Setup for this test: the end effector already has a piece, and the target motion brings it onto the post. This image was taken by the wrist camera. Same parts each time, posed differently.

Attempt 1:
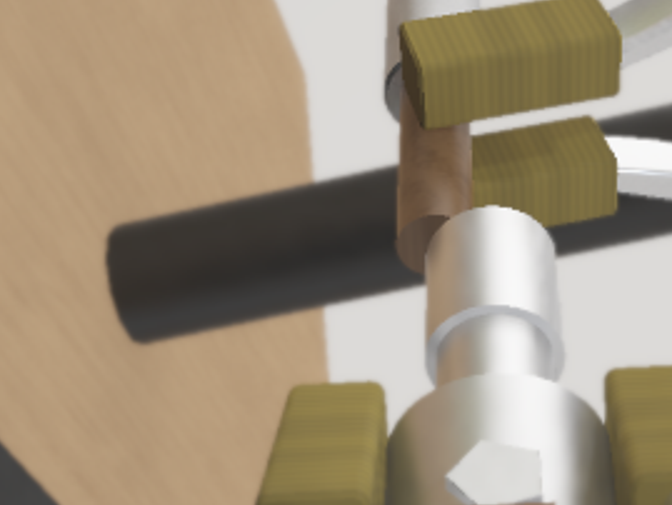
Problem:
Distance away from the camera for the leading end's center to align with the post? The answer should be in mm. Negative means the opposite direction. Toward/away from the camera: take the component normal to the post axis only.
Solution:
-0.5
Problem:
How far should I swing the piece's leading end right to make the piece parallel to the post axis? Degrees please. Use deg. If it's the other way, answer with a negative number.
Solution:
-1
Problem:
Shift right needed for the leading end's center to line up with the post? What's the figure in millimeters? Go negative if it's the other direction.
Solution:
-6.7
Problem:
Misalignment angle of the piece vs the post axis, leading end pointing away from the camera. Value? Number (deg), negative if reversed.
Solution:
4
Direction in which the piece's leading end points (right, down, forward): [-0.03, -0.59, 0.81]
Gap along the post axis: 2.1 mm

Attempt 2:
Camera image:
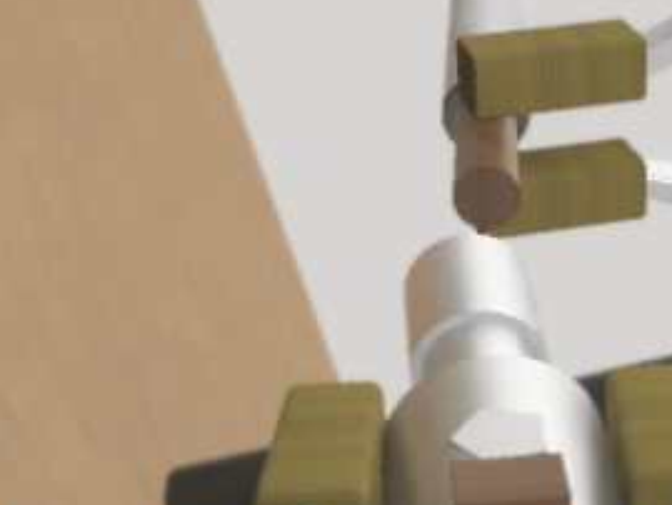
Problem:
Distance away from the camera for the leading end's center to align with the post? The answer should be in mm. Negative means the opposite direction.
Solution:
-0.2
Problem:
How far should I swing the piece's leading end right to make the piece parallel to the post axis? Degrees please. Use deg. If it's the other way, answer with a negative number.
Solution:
5
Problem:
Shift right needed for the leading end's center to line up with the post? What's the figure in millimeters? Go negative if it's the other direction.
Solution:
2.4
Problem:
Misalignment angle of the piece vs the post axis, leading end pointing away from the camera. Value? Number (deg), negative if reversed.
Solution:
-2
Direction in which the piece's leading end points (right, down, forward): [-0.09, -0.46, 0.88]
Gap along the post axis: 28.1 mm

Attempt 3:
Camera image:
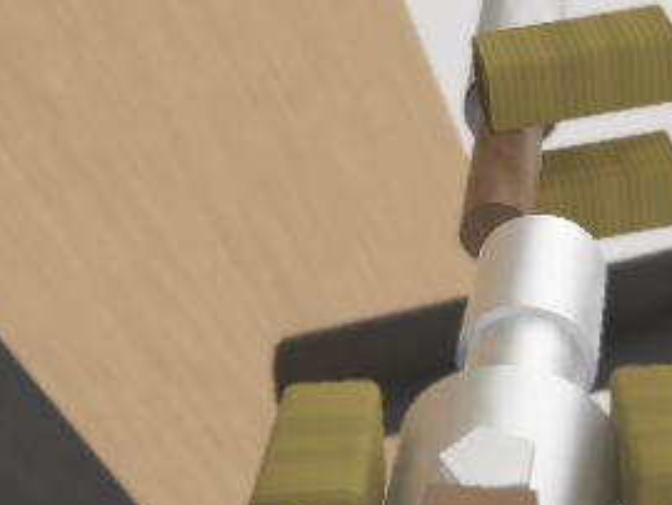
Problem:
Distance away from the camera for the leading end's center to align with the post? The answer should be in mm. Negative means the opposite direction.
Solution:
1.0
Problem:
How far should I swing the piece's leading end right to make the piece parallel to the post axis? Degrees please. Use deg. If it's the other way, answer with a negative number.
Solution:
-3
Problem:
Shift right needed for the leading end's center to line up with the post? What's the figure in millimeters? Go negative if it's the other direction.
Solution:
-6.0
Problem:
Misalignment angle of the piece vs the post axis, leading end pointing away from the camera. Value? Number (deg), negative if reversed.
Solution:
0
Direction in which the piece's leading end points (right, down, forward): [0.12, -0.54, 0.83]
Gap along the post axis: 8.0 mm

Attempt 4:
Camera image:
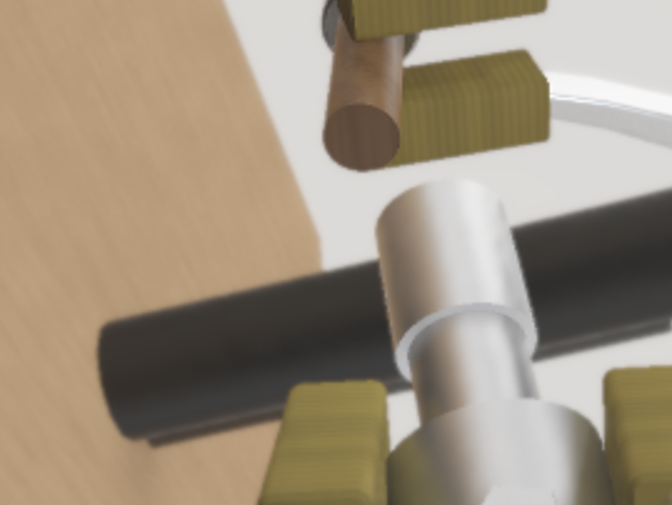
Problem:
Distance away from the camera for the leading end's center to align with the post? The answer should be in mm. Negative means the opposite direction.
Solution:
-3.8
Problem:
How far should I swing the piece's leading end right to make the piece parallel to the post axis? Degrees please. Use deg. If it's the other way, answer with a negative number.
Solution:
9
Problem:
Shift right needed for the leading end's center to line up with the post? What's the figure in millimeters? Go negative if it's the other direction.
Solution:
-10.1
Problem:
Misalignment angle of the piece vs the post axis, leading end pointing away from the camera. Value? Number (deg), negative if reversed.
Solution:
-14
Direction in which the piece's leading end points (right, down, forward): [-0.18, -0.73, 0.65]
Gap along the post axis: 13.3 mm

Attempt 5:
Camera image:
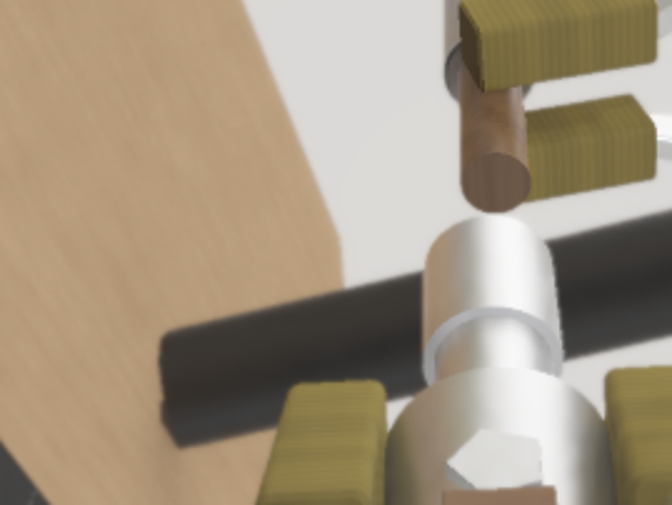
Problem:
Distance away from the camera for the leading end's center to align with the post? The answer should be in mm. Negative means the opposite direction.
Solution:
1.7
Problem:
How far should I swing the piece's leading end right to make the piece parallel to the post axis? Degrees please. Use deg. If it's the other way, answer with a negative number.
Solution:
0
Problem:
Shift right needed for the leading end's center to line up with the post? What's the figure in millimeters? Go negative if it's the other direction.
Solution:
1.5
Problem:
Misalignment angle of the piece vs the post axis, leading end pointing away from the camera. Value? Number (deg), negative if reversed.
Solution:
0
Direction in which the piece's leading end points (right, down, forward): [-0.03, -0.55, 0.84]
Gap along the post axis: 23.3 mm

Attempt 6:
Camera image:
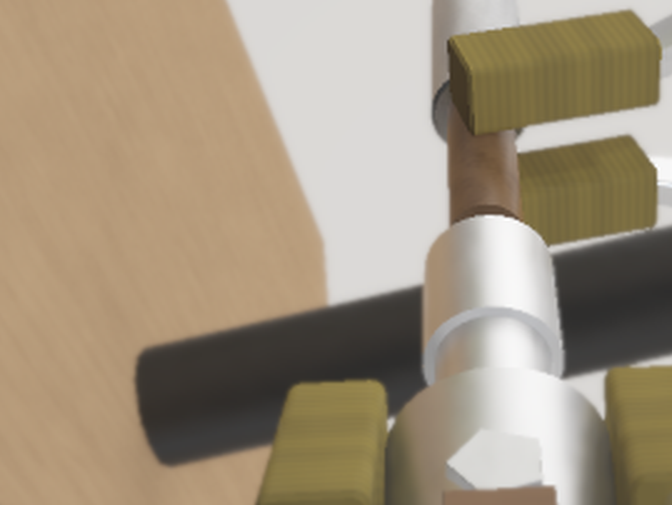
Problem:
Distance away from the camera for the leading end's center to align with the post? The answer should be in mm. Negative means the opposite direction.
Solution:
0.0
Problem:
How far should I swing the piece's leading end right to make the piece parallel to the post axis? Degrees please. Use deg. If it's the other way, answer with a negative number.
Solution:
0
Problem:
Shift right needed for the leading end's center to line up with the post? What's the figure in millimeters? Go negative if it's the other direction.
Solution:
0.0
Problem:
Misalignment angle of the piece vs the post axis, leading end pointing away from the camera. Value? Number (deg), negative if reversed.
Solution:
0
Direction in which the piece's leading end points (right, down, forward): [-0.03, -0.55, 0.84]
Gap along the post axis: 7.3 mm

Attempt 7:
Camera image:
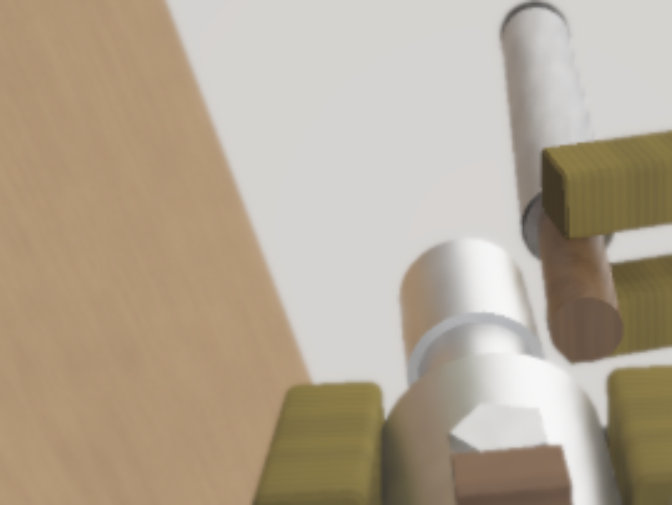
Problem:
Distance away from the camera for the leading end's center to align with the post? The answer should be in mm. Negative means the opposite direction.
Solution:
10.4
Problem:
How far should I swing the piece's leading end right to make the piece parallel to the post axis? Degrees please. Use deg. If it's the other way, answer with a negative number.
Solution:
4
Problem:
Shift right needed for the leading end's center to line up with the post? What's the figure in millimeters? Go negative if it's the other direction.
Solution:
15.3
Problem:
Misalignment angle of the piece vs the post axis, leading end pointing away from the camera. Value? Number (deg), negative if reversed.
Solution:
-1
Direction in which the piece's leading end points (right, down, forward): [-0.11, -0.43, 0.89]
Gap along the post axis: 6.9 mm
